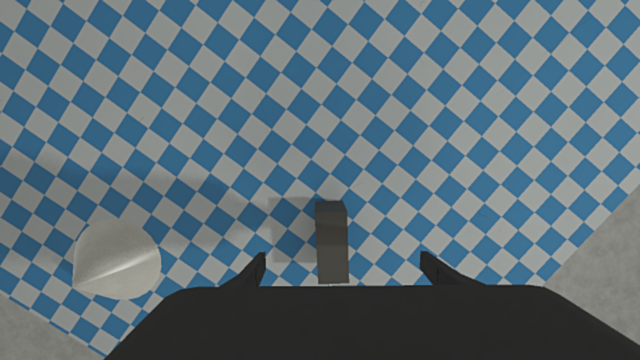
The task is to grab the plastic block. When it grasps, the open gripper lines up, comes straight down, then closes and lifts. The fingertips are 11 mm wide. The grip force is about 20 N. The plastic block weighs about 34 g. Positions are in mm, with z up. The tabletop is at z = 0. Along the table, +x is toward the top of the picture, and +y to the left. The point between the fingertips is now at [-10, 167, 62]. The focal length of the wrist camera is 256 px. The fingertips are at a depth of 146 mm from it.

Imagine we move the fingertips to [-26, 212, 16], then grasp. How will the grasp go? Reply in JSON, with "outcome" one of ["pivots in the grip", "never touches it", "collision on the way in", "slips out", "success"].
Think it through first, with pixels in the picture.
Open fingertips: [219, 253] and [335, 252]
Their height above the table: 16 mm
Way in: a finger hits the plastic block at [337, 255].
Answer: {"outcome": "collision on the way in"}
